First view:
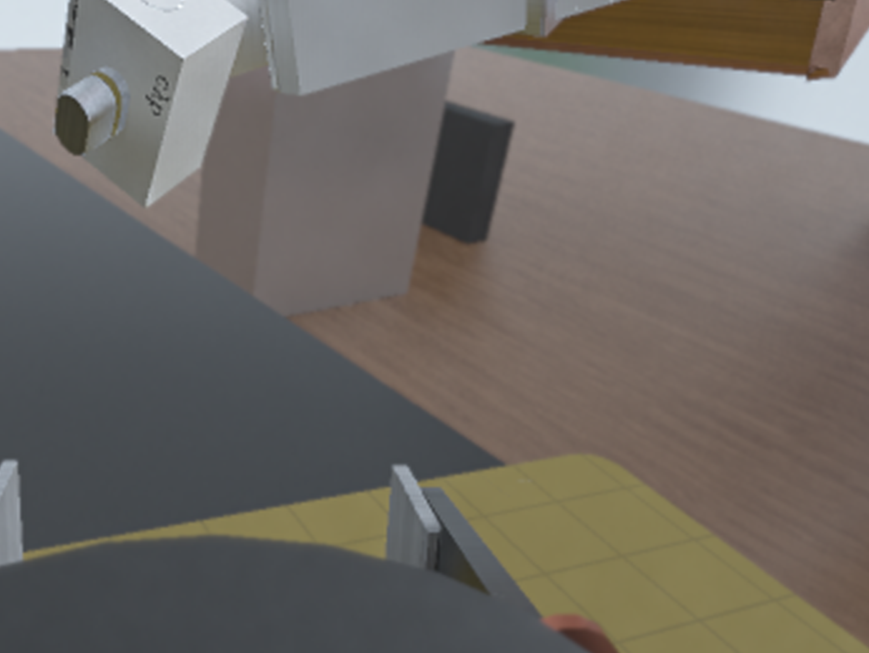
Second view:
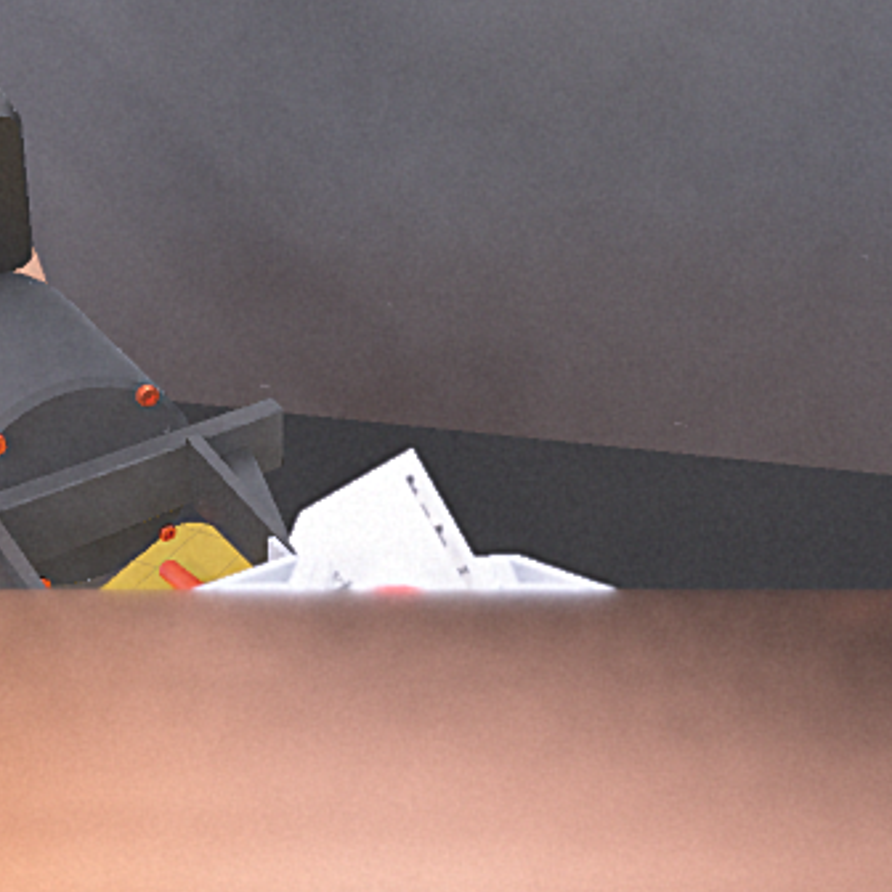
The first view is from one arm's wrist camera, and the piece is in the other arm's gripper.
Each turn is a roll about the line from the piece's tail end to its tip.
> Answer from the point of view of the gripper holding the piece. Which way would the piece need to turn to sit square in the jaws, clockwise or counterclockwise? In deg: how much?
clockwise, 30°

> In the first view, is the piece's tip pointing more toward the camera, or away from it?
toward

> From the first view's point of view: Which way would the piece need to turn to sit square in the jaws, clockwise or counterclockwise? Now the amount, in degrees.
counterclockwise, 30°

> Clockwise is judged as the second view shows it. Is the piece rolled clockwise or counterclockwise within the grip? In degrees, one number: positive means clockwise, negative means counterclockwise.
-30

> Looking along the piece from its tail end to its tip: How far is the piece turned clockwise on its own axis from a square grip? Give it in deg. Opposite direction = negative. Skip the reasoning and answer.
-30
